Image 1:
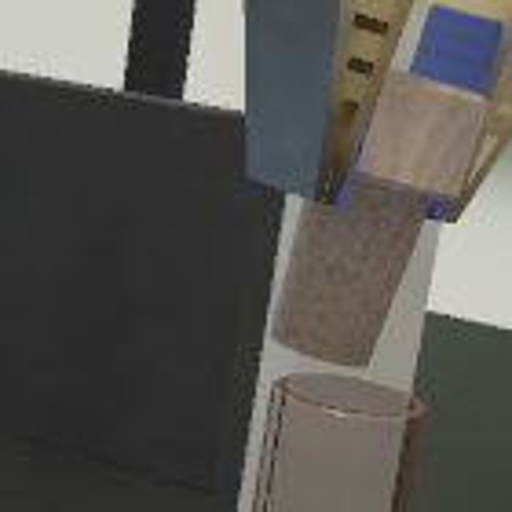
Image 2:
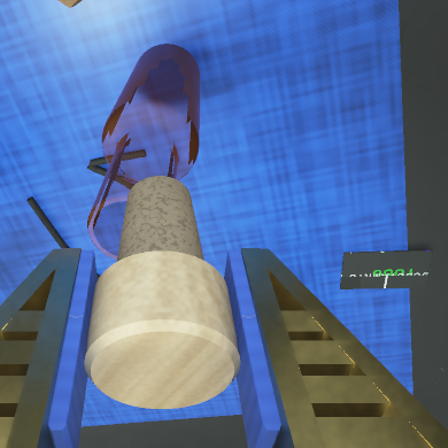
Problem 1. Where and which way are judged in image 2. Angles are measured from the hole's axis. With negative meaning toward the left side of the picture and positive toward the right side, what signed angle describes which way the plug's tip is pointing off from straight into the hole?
-7°
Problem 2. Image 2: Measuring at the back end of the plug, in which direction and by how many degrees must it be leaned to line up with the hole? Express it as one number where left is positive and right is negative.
+7°
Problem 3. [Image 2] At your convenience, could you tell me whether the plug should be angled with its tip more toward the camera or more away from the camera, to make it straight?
Away
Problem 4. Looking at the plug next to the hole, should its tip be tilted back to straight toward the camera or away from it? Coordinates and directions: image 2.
Its tip should be tilted back away from the camera.
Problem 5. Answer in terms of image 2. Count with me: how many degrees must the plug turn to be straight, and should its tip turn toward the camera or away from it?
5 degrees, away from the camera.
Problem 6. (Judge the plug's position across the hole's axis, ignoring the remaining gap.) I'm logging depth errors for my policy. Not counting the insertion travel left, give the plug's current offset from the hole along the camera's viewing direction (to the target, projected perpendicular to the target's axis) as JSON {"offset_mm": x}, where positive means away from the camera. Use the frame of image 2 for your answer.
{"offset_mm": -11}
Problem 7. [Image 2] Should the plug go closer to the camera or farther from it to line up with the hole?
Farther
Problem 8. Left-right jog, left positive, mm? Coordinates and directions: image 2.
5 mm
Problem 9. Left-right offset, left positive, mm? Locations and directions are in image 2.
-5 mm
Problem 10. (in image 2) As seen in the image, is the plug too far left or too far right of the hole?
Too far right
